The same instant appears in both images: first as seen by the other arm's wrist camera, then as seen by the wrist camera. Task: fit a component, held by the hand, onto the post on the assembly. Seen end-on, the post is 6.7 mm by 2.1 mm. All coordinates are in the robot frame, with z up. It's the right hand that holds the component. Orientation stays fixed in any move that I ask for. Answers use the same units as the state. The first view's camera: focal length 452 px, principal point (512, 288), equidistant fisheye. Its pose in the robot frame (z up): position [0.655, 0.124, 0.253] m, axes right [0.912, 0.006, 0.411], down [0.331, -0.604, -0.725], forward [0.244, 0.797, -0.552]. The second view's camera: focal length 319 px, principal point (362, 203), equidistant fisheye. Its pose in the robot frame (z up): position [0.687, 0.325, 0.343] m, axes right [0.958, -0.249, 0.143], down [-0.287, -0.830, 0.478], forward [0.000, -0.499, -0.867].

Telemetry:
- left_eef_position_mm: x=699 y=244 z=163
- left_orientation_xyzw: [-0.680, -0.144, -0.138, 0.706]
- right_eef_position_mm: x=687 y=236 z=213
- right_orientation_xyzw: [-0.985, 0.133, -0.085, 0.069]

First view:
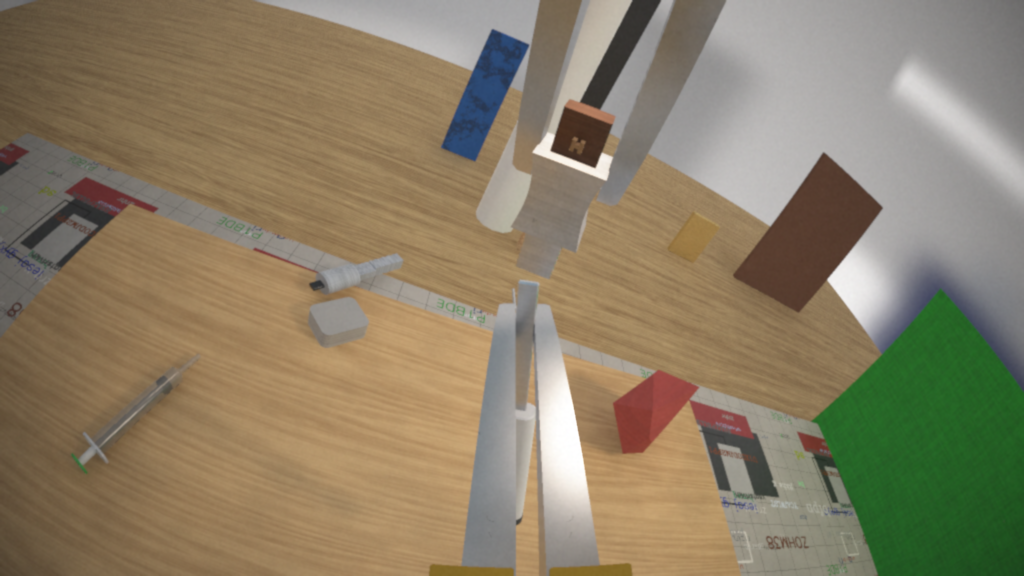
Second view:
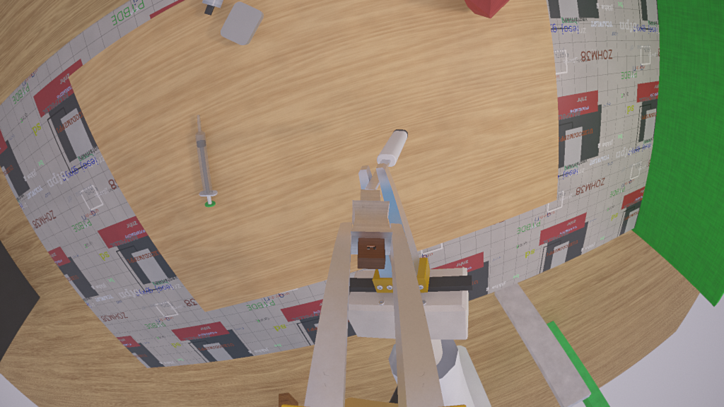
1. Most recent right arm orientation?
[-0.985, 0.133, -0.085, 0.069]
